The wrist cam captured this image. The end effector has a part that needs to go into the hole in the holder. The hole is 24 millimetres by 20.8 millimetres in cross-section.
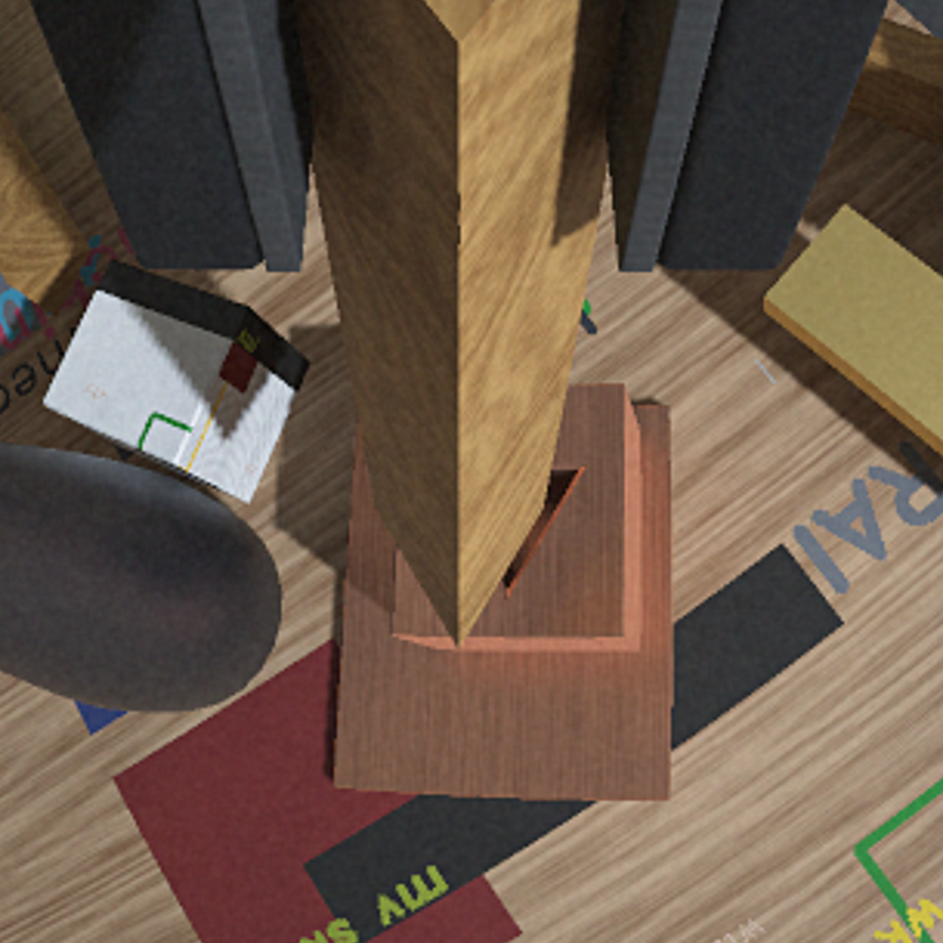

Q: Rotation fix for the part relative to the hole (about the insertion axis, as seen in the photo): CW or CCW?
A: CW
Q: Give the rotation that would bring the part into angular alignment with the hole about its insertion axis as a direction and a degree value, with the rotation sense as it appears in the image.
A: clockwise 3 deg
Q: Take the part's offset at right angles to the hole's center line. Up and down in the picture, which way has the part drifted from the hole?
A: Down
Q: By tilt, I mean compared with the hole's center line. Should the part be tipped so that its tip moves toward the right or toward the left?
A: Its tip should move toward the right.
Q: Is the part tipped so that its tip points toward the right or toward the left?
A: Its tip points toward the left.
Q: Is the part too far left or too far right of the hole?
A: right
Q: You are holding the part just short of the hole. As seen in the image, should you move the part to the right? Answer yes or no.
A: No
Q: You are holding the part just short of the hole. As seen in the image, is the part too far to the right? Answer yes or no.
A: Yes
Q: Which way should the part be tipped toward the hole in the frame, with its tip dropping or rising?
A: rising
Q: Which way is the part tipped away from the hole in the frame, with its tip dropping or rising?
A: dropping
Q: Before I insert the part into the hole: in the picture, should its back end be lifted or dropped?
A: Dropped
